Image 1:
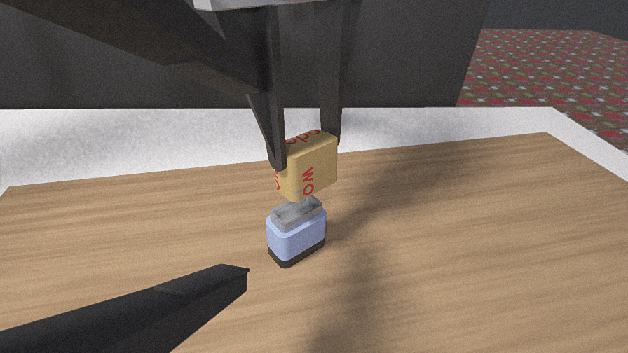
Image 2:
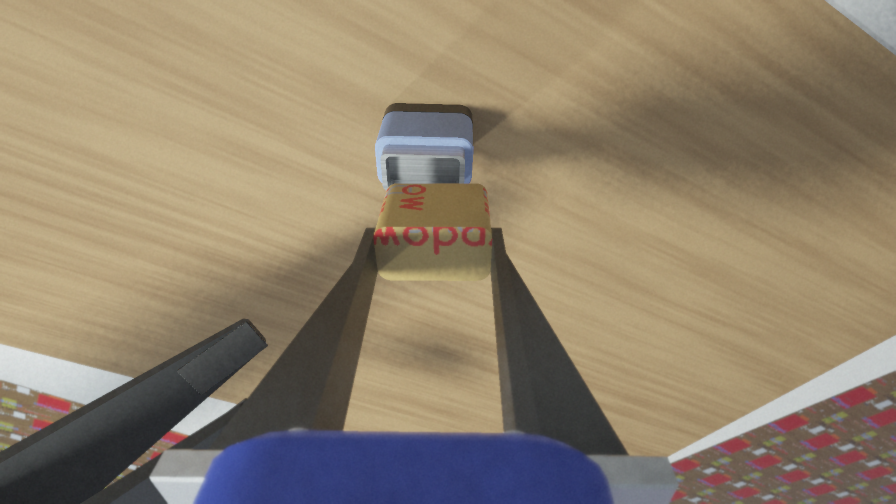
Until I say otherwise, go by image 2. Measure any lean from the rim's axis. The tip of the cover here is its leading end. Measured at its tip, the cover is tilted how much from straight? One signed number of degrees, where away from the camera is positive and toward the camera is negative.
+5.7°
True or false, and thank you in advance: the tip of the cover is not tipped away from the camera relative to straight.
False
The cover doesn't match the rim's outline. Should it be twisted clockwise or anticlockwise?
clockwise
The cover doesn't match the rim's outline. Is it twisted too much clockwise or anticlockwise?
anticlockwise
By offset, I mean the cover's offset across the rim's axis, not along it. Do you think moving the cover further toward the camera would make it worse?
No
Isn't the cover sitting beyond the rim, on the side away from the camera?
Yes
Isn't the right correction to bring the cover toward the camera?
Yes
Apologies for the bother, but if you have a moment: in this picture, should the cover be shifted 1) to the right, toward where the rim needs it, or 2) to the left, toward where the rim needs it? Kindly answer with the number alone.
2
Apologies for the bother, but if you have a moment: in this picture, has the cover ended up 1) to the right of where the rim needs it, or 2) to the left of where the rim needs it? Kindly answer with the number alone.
1
